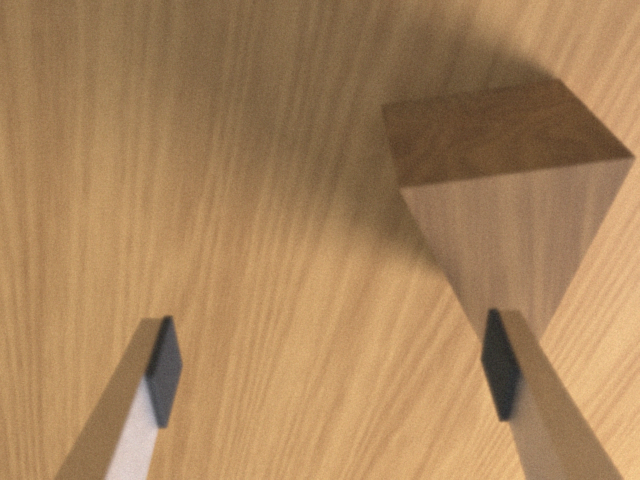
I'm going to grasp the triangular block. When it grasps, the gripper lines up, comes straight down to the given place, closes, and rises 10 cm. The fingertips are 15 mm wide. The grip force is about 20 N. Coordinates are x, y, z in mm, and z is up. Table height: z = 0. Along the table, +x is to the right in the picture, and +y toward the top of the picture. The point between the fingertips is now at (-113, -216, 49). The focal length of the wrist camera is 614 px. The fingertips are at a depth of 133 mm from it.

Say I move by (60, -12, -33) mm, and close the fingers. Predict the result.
It's held firmly, and lifts cleanly.

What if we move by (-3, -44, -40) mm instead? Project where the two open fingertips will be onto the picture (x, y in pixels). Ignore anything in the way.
(212, 355) and (424, 351)

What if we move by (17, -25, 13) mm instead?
(259, 464) and (557, 458)

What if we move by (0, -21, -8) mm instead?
(195, 381) and (463, 375)

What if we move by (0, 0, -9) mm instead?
(186, 312) and (474, 306)
